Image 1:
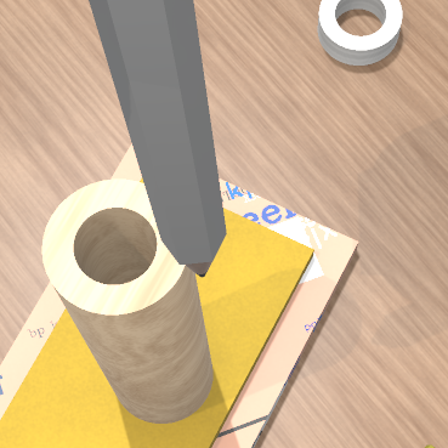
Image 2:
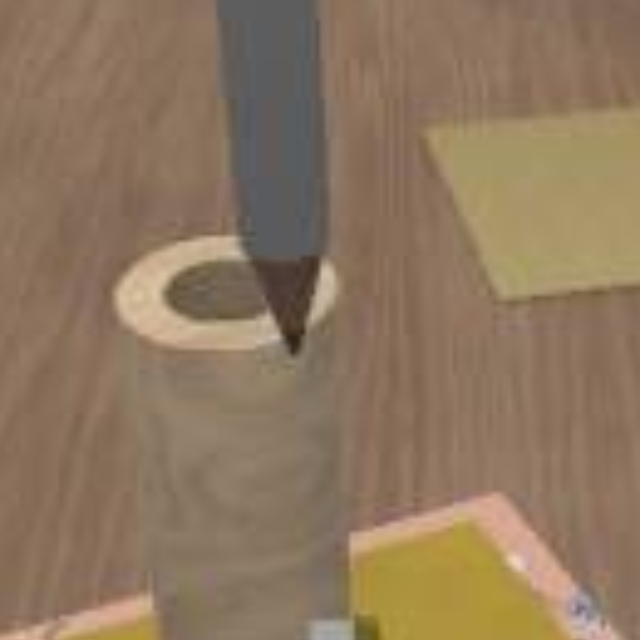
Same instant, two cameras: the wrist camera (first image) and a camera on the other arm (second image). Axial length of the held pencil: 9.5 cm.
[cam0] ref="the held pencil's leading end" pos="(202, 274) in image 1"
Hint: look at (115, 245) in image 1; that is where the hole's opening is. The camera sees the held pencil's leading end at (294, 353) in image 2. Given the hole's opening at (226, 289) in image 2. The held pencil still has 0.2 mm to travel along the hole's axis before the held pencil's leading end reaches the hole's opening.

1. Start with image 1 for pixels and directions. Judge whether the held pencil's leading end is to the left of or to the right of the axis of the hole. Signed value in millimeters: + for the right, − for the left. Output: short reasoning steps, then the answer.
Bottom at (202, 274), hole at (115, 245)
Gap along the axis ≈ 0.2 mm
Pushed straight in, it lands at (202, 275)
Its miss has a component of 76.5 px to the right
Scale that way ≈ 6.69 px/mm
Offset = 76.5 / 6.69 = 11.4 mm
=> 11.4
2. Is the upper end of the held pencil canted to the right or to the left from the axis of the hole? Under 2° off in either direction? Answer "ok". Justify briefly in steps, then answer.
Bottom at (202, 274)
50 mm back along its center line: (151, 43)
If it were straight, that would be at (163, 44)
The difference has a component of 11.8 px to the left
At about 10.76 px/mm, that's 11.8 / 10.76 = 1.1 mm
Its upper end leans asin(1.1 / 50) = 1° that way, so its bottom points to the right
=> ok
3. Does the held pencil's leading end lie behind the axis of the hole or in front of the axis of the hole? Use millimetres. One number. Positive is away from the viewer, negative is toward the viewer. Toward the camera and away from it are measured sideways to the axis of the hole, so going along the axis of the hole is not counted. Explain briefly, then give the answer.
Image 1: bottom at (202, 274), hole at (115, 245)
Image 2: bottom at (294, 353), hole at (226, 289)
Let g be the gap along the axis, d the offset away from image 1's camera, and s the offset to the right in image 1
s ≈ 11.4 mm
In image 1 it looks -8.0 mm out along the axis: 0.47 g + 0.88 d - 0.08 s = -8.0
In image 2 it looks -6.3 mm out along the axis: 0.86 g + 0.44 d - 0.25 s = -6.3
Solving: g = 0.2 mm, d = -8.1 mm
=> -8.1
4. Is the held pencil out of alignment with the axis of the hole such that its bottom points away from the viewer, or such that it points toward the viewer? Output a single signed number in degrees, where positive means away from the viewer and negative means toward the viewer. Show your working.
If it were straight, the held pencil would be seen about 25° from end-on
It's seen about 25° from end-on
Its upper end leans 25 - 25 = 0°
=> 0
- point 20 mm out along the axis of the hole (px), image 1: (88, 174)
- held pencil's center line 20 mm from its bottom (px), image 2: (279, 156)
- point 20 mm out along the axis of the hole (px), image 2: (211, 101)
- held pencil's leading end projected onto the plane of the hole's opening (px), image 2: (294, 354)
